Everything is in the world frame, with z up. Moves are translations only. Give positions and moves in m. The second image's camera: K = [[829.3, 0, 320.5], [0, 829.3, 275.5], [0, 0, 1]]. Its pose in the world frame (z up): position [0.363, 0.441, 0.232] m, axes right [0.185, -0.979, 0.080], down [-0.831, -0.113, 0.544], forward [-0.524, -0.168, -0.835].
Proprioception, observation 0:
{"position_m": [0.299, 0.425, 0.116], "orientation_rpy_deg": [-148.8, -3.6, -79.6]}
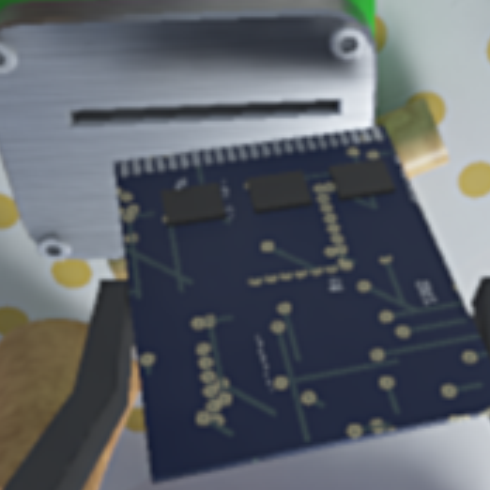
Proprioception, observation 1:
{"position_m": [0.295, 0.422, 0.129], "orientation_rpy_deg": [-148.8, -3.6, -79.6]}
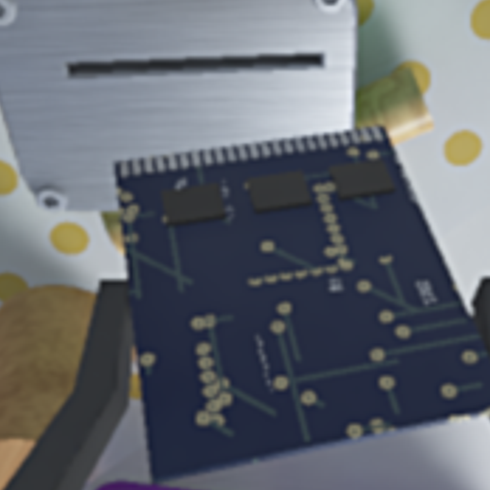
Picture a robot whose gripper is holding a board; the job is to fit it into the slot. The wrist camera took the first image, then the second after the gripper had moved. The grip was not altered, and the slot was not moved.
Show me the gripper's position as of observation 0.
[0.299, 0.425, 0.116]

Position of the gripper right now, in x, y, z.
[0.295, 0.422, 0.129]

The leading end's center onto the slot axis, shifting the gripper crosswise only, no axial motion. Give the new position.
[0.296, 0.433, 0.130]

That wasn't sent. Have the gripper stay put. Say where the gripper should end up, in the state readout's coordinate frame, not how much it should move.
[0.295, 0.422, 0.129]
